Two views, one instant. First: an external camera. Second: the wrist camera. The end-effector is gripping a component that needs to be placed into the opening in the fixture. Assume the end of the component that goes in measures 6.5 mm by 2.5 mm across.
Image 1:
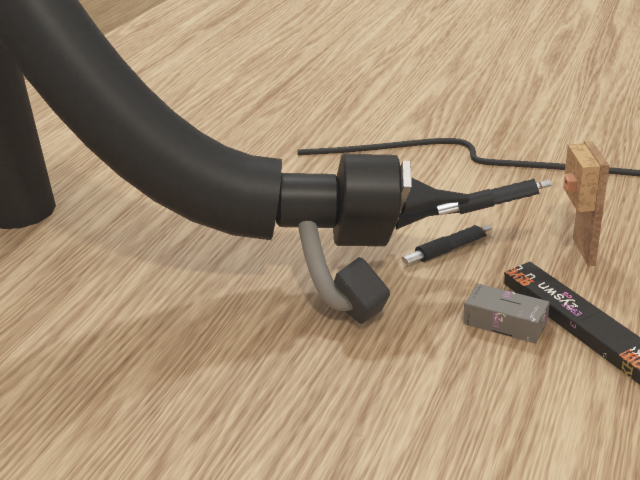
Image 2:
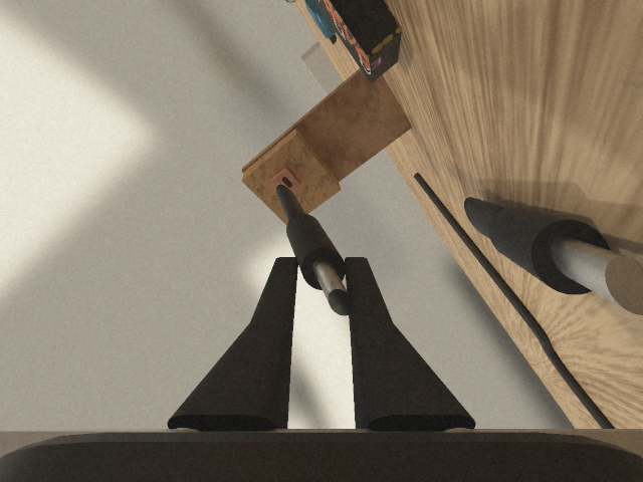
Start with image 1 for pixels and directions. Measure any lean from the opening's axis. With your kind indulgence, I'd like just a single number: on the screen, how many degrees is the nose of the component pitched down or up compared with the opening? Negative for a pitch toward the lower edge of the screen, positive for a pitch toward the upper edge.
+10°
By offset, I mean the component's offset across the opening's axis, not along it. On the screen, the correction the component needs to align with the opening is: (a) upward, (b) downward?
(b) downward
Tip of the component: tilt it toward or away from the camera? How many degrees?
Away, 7°
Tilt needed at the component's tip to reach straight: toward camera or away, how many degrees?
Away, 7°
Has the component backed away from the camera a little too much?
No
